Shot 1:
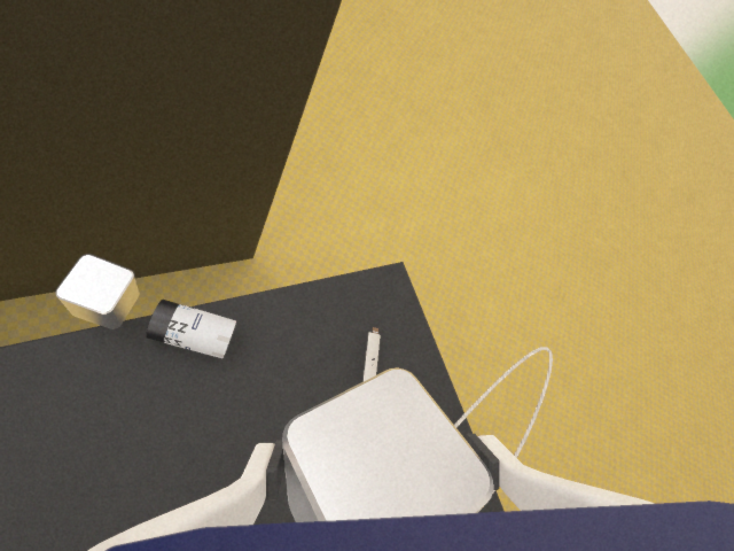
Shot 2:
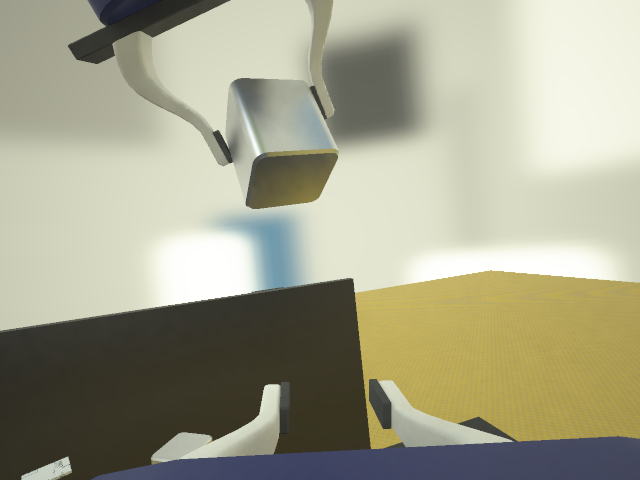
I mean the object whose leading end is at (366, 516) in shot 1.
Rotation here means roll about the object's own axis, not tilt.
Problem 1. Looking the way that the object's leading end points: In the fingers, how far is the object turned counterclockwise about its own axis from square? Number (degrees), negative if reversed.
29
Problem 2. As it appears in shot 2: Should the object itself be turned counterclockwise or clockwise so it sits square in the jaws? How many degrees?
counterclockwise, 29°
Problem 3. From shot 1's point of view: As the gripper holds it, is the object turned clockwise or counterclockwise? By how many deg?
counterclockwise, 29°
